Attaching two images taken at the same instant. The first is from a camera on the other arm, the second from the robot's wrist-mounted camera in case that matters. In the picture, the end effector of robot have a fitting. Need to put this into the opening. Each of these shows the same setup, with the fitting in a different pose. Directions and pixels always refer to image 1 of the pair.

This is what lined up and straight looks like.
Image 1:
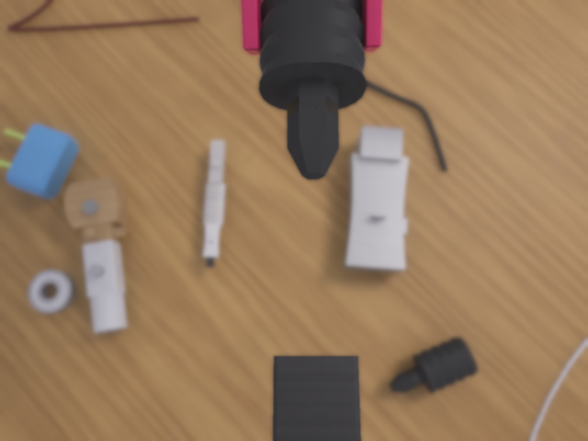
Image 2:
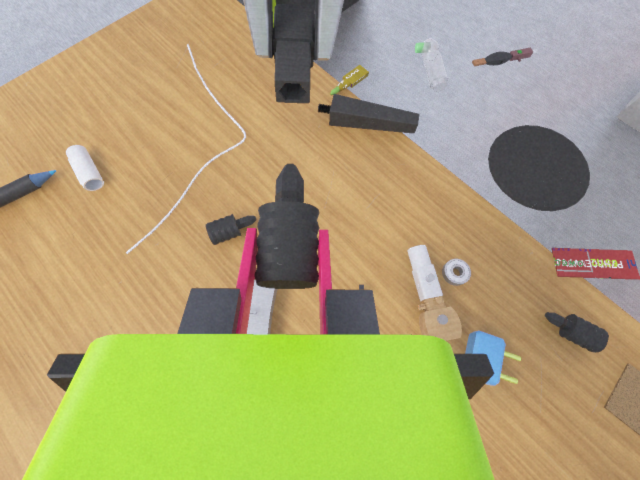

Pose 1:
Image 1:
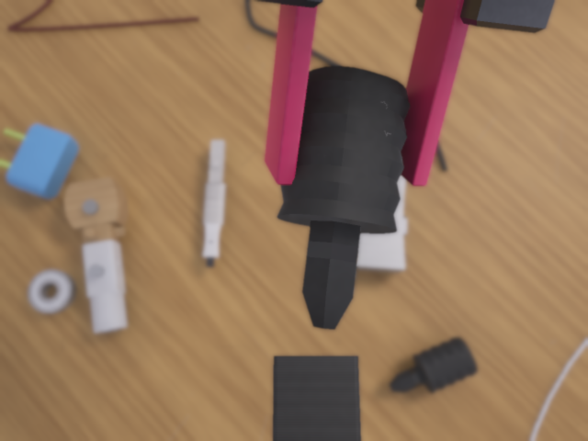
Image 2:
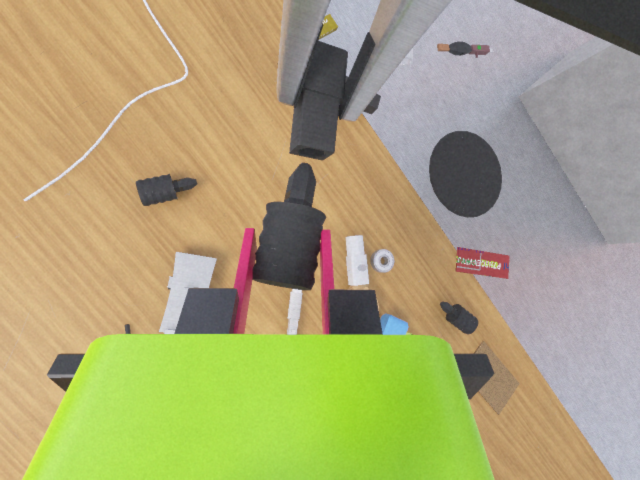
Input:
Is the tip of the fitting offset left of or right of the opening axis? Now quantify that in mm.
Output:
right, 1.7 mm

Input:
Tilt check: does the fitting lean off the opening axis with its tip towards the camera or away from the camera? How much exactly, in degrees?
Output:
away, 8.1°

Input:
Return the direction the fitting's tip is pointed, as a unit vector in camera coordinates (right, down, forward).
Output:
[-0.12, 0.99, -0.12]
